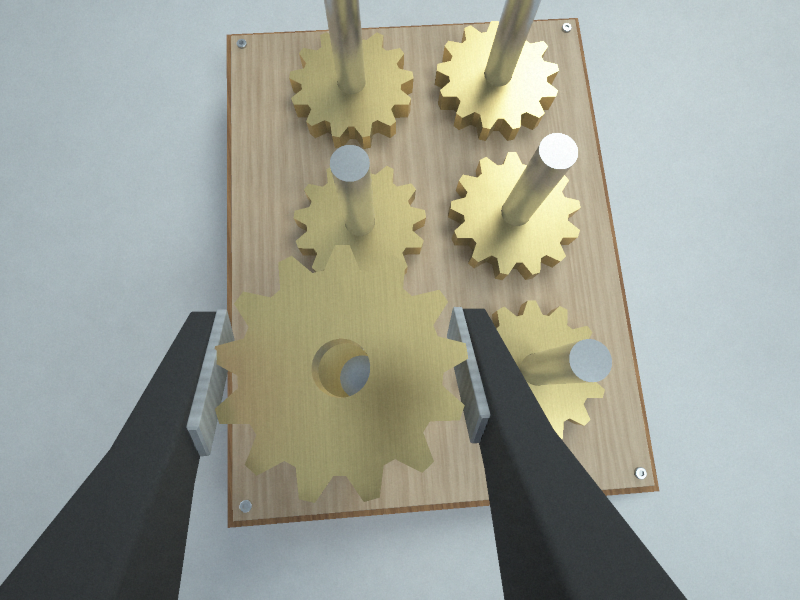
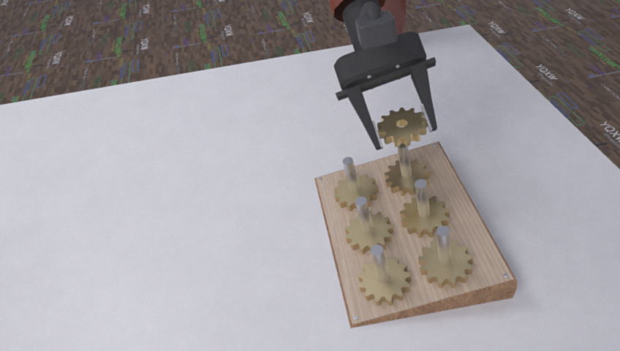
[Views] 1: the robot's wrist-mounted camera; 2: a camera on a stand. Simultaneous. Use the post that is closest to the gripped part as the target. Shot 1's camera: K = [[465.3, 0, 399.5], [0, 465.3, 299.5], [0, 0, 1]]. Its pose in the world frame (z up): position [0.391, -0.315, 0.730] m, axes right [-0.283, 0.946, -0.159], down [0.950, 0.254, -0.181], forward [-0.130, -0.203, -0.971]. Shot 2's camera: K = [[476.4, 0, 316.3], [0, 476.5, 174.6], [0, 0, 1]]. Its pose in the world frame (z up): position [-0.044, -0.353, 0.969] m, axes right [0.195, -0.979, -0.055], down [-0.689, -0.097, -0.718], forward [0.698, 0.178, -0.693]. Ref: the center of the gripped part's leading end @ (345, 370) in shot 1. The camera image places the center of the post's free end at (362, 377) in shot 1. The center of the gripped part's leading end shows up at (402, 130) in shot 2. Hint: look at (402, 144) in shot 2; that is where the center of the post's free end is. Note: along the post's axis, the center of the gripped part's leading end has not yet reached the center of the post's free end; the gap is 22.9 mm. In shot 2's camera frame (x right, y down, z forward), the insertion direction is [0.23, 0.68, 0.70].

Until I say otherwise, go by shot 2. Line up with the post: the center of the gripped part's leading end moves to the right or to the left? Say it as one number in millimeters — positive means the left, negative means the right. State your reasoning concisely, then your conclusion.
Leading end at (402, 130), post at (402, 144)
Gap along the axis ≈ 22.9 mm
Pushed straight on, it lands at (404, 144)
Its miss has a component of 2.5 px to the right
Scale that way ≈ 0.85 px/mm
Offset = 2.5 / 0.85 = 2.9 mm
Final answer: 2.9
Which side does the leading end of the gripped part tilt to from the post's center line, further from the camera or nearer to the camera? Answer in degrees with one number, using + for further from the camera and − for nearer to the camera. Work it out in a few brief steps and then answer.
Leading end at (402, 130)
10 mm back along its center line: (401, 123)
If it were straight, that would be at (401, 123)
The difference has a component of 0.0 px nearer to the camera
At about 0.57 px/mm, that's 0.0 / 0.57 = 0.0 mm
Its rear end leans asin(0.0 / 10) = 0° that way
Final answer: 0
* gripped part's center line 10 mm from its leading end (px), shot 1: (341, 367)
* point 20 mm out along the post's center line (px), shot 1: (357, 374)
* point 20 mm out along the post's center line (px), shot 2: (400, 131)
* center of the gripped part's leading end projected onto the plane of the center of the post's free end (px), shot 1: (352, 373)
